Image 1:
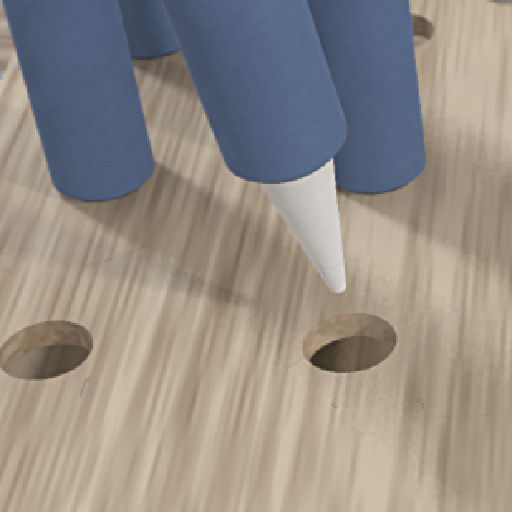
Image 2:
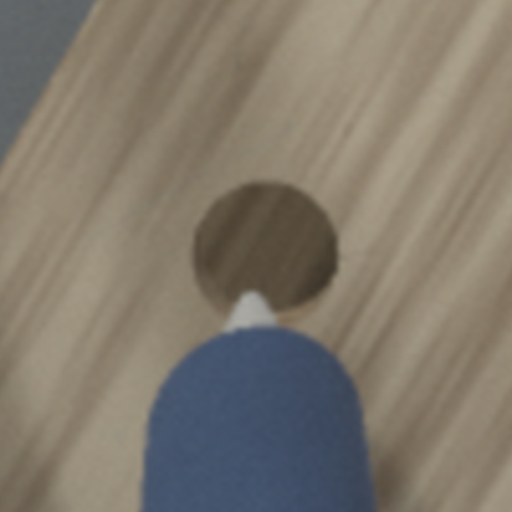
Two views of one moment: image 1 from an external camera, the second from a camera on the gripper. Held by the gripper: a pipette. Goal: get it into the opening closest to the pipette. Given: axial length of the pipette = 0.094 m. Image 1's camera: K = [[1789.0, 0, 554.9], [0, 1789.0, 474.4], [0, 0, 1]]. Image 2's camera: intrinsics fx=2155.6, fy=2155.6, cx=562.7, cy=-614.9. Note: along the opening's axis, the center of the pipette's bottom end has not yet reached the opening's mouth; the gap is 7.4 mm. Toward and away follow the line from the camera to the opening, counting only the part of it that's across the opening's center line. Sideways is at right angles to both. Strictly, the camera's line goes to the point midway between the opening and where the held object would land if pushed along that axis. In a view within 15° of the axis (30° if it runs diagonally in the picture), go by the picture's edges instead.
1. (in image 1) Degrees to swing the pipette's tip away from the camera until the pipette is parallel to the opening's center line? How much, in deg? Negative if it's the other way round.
-2

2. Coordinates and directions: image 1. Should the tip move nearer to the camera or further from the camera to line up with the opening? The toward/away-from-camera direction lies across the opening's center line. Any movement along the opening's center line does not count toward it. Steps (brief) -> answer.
Image 1: tip at (338, 287), opening at (349, 342)
Image 2: tip at (251, 305), opening at (265, 255)
Let g be the gap along the axis, d the offset away from image 1's camera, and s the offset to the right in image 1
s ≈ -0.3 mm
In image 1 it looks 6.3 mm out along the axis: 0.79 g + 0.62 d = 6.3
In image 2 it looks 3.4 mm out along the axis: 0.36 g + 0.93 d + 0.03 s = 3.4
Solving: g = 7.3 mm, d = 0.8 mm
=> nearer

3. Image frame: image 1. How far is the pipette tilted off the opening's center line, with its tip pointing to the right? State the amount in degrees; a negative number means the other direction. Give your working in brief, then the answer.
Tip at (338, 287)
30 mm back along its center line: (259, 69)
If it were straight, that would be at (301, 54)
The difference has a component of 44.3 px to the left
At about 9.82 px/mm, that's 44.3 / 9.82 = 4.5 mm
Its back end leans asin(4.5 / 30) = 9° that way, so its tip points to the right
=> 9
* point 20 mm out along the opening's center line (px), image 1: (327, 199)
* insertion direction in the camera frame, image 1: [0.04, 0.73, 0.68]
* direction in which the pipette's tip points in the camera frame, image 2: [-0.16, 0.03, 0.99]
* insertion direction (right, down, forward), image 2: [0.00, 0.04, 1.00]
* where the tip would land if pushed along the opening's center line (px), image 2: (265, 267)
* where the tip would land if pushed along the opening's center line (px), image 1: (346, 338)
